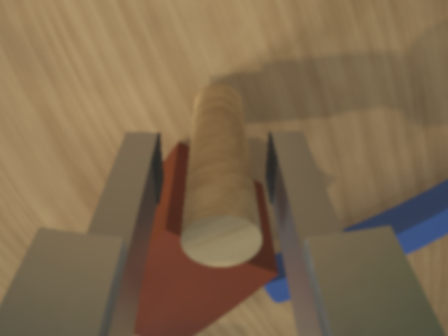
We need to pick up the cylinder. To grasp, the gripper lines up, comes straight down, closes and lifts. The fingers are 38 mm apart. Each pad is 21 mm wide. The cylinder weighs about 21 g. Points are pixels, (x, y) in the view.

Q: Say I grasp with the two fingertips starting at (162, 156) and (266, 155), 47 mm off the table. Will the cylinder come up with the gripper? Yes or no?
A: Yes
